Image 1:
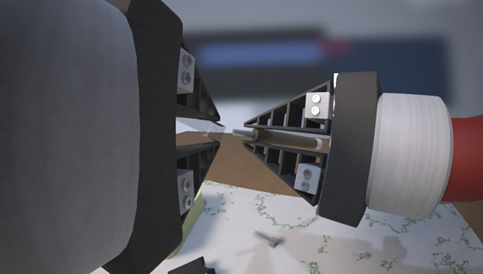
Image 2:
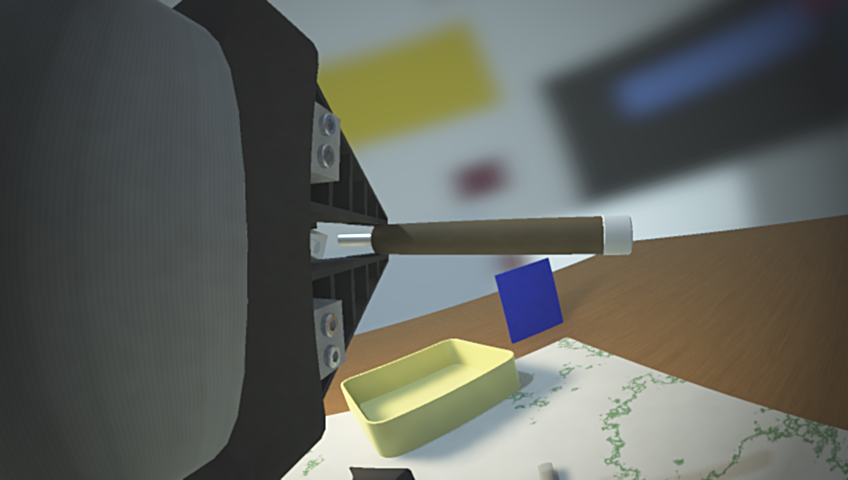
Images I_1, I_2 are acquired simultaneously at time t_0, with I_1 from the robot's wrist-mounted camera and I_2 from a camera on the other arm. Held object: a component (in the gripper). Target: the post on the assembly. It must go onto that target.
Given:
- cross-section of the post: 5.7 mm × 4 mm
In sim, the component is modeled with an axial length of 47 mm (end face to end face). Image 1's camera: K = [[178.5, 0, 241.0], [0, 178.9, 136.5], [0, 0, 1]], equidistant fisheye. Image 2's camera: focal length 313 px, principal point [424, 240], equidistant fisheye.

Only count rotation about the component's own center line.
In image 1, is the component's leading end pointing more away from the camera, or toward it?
away
